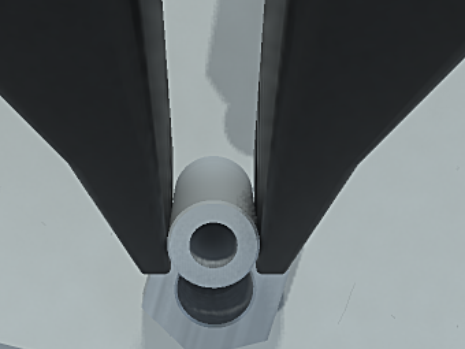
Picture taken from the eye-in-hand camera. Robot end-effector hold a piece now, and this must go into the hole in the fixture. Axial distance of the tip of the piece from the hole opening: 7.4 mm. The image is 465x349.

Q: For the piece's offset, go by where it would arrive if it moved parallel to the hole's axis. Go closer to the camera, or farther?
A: Farther.
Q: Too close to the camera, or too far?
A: Too close.
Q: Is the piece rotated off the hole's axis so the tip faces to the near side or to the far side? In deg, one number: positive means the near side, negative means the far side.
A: 3
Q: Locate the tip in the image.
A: (213,194)
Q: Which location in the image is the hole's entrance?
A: (215,289)
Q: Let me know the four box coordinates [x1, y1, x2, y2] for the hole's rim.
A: [177, 253, 253, 325]
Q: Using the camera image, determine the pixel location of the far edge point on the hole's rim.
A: (220,325)
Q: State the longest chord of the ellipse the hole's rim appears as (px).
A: 77 px
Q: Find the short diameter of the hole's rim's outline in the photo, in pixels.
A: 72 px
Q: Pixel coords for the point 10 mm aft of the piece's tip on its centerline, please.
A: (213,218)
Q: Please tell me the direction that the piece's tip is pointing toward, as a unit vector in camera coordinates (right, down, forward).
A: [0.00, -0.28, 0.96]
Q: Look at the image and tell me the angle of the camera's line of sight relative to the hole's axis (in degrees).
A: 19°
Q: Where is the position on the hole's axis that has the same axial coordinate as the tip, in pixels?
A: (217,308)
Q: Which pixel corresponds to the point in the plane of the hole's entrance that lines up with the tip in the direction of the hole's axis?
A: (211,181)
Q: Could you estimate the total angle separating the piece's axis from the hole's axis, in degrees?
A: 4°
